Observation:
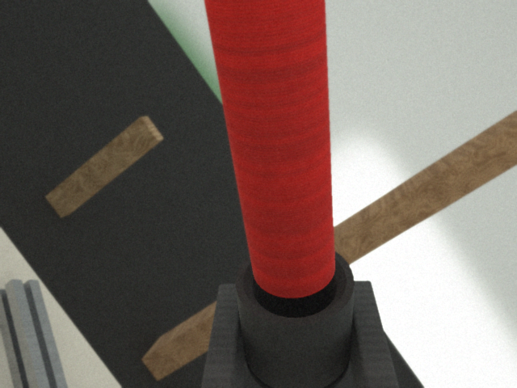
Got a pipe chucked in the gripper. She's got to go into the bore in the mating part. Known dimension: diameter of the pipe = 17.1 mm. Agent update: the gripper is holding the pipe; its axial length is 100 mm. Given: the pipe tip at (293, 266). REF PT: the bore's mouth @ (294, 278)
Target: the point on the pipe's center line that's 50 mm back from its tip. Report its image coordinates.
(267, 21)
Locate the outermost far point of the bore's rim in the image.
(293, 250)
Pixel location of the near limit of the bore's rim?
(295, 311)
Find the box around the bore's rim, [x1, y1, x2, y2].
[252, 250, 337, 311]
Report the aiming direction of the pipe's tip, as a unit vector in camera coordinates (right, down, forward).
[0.12, 0.81, 0.58]
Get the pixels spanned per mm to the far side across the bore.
3.4
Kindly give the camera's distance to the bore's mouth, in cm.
10.2 cm
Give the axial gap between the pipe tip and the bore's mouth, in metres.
0.003 m
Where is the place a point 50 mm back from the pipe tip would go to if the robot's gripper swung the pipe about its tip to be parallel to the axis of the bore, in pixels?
(284, 17)
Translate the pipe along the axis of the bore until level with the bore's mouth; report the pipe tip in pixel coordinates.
(294, 278)
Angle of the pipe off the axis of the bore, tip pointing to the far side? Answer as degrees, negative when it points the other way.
1.2
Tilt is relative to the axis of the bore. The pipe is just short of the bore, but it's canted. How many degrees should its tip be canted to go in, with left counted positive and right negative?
+2.9°
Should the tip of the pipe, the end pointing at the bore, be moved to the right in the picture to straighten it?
No
